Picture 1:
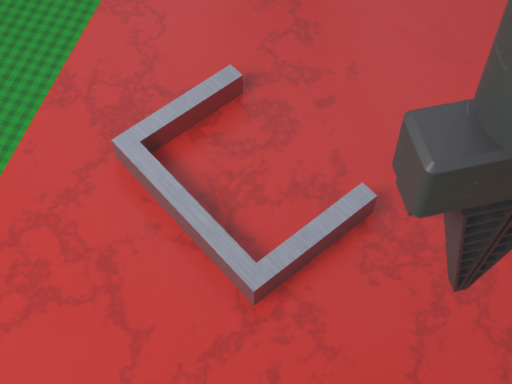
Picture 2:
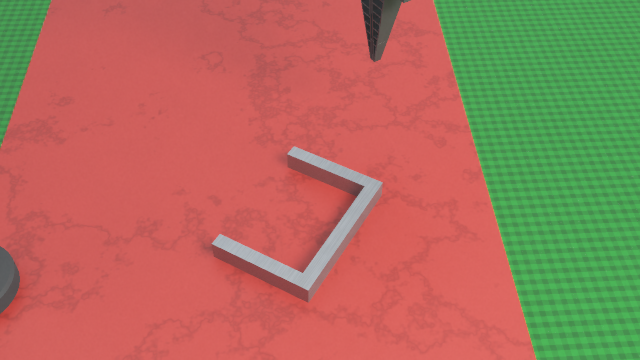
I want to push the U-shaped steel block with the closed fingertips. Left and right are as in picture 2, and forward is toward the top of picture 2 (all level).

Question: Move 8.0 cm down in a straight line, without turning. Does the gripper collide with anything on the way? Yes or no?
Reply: No
